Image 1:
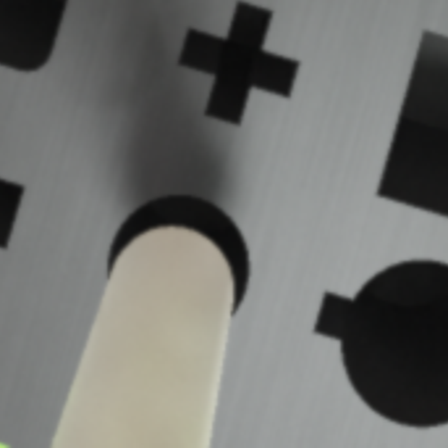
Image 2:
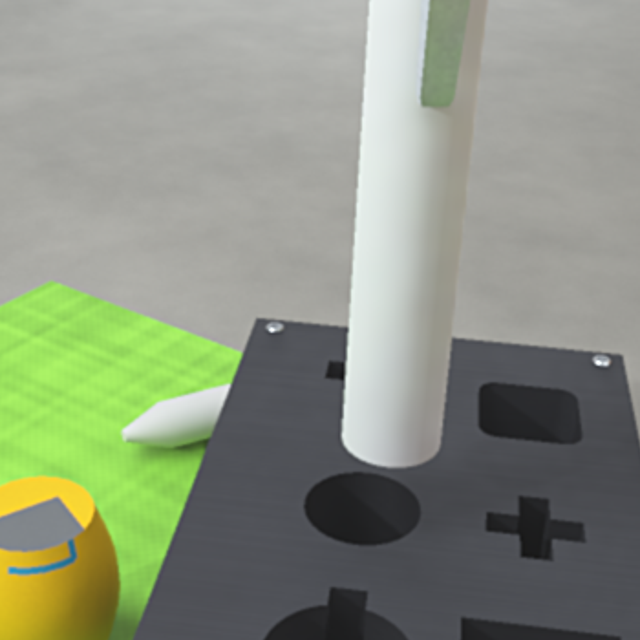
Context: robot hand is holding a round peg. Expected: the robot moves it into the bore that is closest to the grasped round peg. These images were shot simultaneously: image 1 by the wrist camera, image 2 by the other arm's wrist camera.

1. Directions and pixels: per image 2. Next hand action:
Shift the round peg 4.3 mm to the left. Then guide it straight in.
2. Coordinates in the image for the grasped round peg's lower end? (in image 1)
(171, 291)
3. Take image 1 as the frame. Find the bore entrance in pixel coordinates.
(178, 268)
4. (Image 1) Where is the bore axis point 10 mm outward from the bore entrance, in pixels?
(170, 301)
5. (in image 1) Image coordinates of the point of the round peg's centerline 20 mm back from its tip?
(151, 368)
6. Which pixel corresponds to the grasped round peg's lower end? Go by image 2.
(391, 438)
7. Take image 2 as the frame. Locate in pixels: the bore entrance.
(362, 507)
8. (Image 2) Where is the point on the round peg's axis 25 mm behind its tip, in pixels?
(401, 317)
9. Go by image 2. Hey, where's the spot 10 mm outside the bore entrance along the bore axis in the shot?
(365, 463)
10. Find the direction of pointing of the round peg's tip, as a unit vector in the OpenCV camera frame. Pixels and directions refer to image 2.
[-0.05, 0.90, 0.44]
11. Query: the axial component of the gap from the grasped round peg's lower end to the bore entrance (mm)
15.8 mm
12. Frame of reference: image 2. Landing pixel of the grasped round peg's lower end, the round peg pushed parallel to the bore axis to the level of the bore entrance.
(385, 508)
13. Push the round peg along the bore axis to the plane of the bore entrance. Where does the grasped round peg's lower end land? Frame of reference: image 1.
(183, 239)
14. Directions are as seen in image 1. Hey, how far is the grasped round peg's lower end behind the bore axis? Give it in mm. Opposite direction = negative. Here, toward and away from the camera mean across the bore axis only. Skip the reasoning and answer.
-4.3
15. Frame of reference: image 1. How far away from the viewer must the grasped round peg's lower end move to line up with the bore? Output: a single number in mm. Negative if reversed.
4.3
